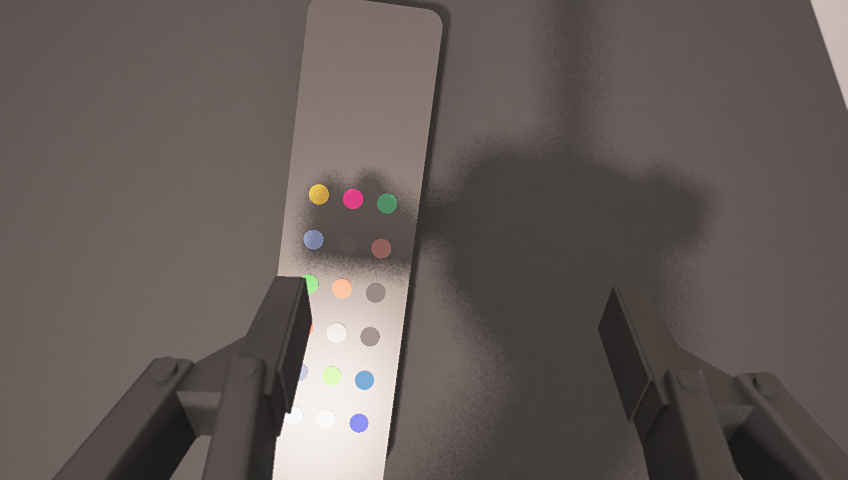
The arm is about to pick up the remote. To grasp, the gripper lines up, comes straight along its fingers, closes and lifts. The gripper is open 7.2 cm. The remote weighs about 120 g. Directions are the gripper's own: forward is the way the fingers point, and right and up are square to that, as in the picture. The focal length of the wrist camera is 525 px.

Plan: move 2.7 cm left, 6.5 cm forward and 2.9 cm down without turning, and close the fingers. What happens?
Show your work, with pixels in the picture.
Open fingertips: (277, 226) and (470, 232)
Their height above the table: 0.7 cm
Way in: clear.
The fingers overlap it by 1.9 cm from their tips.
Width at the pads: 4.8 cm
Once gripped, the pads press on it about 5° from head-on.
Weight: about 120 g
Center of mass: (349, 252)
The pads can hold that.
Answer: It's held firmly, and lifts cleanly.
